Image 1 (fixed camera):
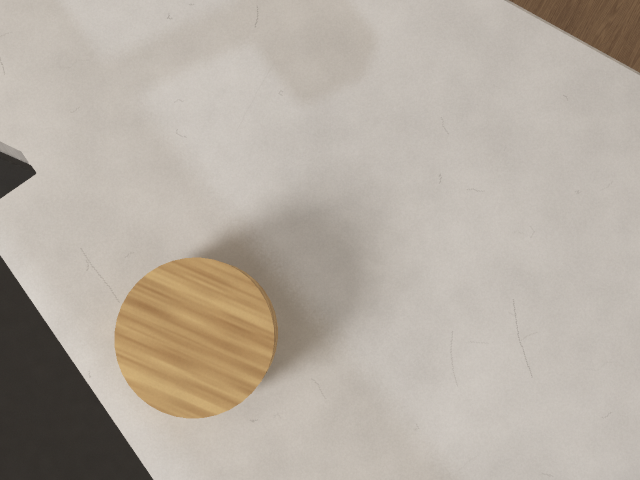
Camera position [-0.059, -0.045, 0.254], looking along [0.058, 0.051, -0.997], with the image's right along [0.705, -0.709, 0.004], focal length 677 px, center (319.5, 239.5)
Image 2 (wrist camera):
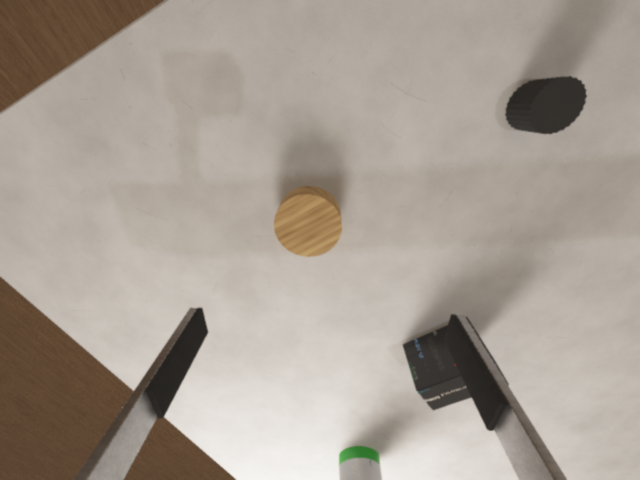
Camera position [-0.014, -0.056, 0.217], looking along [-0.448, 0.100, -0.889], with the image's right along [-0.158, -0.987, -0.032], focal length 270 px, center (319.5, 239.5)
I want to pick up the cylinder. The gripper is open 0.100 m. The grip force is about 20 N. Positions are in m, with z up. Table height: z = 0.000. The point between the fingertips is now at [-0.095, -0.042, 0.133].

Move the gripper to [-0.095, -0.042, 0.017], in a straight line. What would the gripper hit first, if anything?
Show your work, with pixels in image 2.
Path of the gripper's tip: [325, 323] to [327, 216]
Height above the table: 0.133 m to 0.017 m
Nothing is in the way.
Answer: Nothing

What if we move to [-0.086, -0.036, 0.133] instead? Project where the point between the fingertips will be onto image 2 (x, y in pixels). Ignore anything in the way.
[306, 307]

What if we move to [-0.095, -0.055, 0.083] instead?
[347, 257]
